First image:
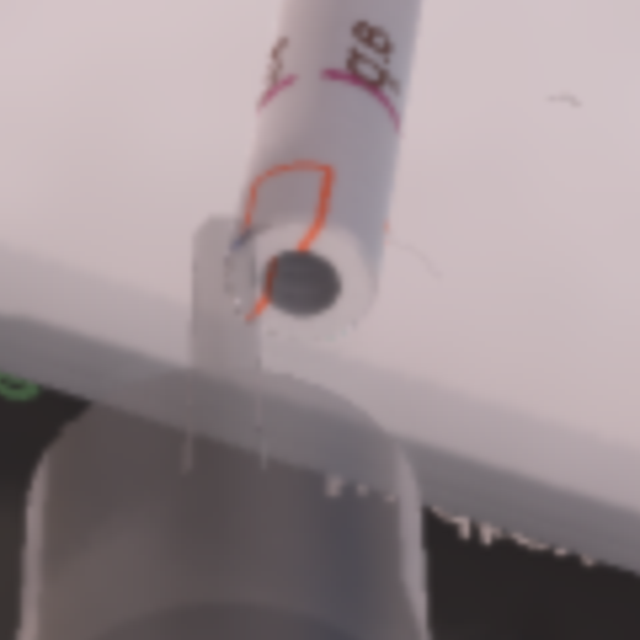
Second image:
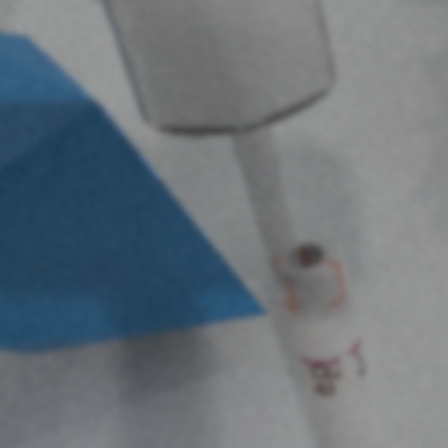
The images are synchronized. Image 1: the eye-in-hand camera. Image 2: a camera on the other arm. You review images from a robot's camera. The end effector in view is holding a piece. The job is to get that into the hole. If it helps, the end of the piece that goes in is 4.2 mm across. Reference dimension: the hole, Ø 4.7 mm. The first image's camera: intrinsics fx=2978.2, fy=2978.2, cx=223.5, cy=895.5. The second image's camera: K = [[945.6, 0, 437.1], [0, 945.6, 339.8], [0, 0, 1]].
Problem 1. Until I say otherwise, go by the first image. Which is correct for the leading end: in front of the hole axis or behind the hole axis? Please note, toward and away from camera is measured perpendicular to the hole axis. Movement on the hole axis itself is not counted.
in front

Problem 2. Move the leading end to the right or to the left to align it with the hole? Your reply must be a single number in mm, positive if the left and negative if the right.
-4.7

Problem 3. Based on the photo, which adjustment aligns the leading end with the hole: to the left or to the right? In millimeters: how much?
right, 4.7 mm

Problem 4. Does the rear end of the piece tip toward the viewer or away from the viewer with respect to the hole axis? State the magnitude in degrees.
toward, 1°

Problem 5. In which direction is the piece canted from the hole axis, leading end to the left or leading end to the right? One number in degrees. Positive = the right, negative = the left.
-7

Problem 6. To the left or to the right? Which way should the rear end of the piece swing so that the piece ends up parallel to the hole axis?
left
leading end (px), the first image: (224, 239)
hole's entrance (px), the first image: (300, 283)
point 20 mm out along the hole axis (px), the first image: (257, 517)
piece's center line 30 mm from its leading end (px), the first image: (224, 606)
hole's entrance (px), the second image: (306, 256)
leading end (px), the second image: (290, 282)
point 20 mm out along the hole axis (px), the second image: (272, 111)
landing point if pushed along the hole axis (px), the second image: (290, 284)
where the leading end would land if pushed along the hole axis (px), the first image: (224, 236)

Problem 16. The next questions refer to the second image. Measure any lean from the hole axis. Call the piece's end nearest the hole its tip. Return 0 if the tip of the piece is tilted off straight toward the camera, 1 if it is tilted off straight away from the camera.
0

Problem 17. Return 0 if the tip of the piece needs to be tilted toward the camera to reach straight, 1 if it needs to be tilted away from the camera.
1
